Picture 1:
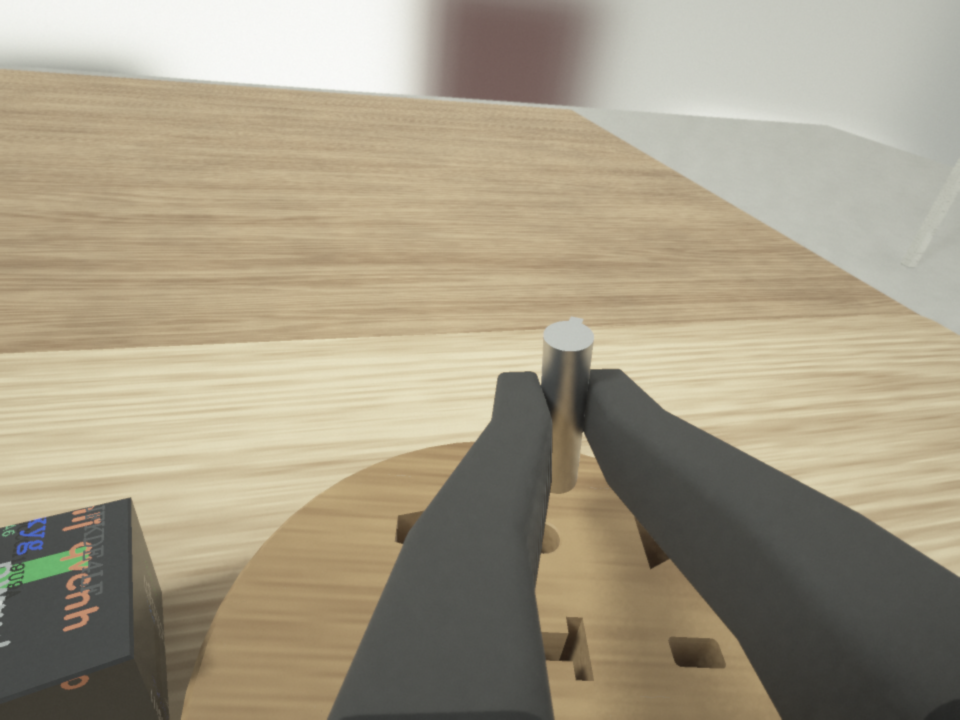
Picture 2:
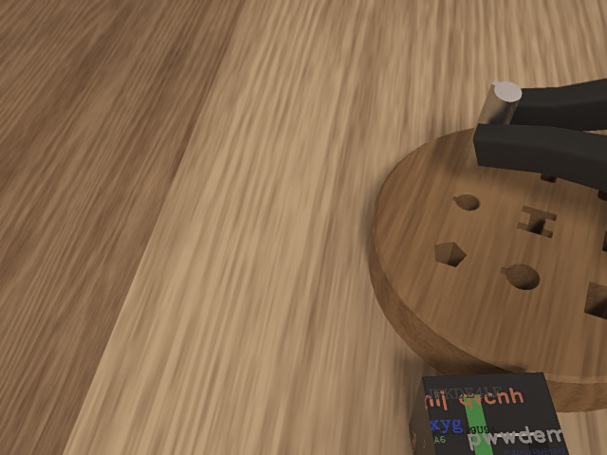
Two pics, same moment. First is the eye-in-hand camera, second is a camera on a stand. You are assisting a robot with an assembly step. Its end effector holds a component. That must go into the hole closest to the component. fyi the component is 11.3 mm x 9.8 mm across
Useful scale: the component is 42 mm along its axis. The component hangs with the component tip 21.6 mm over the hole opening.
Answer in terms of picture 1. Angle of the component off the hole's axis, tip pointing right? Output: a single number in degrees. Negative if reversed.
6

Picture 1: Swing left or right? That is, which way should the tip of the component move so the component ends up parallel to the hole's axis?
left

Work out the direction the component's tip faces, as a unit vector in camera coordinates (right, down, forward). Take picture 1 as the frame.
[0.03, 0.78, 0.63]

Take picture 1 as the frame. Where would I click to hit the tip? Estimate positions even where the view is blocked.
(556, 477)

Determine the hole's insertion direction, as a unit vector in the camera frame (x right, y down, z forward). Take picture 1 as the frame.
[-0.11, 0.83, 0.55]

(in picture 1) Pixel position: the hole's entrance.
(541, 536)

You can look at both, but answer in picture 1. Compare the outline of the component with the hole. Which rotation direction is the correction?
Counterclockwise

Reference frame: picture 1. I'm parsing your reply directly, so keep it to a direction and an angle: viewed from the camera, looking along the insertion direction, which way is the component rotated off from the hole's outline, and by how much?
clockwise 23°

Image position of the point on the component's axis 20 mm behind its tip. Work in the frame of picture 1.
(561, 418)

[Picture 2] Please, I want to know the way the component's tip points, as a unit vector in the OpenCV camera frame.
[-0.04, 0.53, 0.85]

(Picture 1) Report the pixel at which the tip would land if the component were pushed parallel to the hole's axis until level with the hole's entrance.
(541, 536)

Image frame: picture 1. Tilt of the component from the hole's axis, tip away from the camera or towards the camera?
away

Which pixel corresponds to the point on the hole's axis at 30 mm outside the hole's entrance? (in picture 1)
(563, 451)

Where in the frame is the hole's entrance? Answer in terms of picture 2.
(468, 201)

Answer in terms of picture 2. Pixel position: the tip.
(478, 164)

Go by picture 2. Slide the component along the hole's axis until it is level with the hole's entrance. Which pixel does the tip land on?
(468, 201)

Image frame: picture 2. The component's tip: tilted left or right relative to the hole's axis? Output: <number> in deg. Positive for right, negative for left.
-5
